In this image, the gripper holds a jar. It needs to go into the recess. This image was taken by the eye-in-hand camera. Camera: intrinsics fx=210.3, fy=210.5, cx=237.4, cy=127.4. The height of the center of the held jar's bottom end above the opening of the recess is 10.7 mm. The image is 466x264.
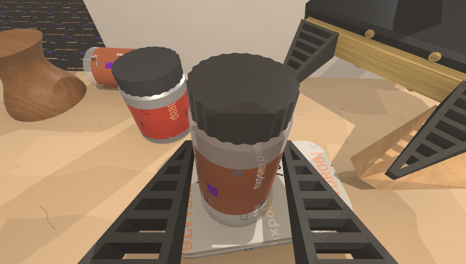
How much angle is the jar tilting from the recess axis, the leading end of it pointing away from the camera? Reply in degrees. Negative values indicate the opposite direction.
-2
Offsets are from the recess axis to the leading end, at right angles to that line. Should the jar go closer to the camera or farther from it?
Farther
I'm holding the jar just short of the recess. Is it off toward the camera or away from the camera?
It's off toward the camera.
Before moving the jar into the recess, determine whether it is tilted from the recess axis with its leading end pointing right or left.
left
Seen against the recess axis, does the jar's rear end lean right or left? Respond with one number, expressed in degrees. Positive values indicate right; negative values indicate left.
3
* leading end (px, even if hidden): (234, 187)
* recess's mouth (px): (236, 189)
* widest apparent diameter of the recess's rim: 66 px
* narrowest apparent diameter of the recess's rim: 62 px
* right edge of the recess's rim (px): (269, 188)
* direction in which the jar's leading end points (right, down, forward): [-0.05, 0.70, 0.71]
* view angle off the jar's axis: 29 degrees
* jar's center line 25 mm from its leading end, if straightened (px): (234, 164)
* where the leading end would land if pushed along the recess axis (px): (234, 195)
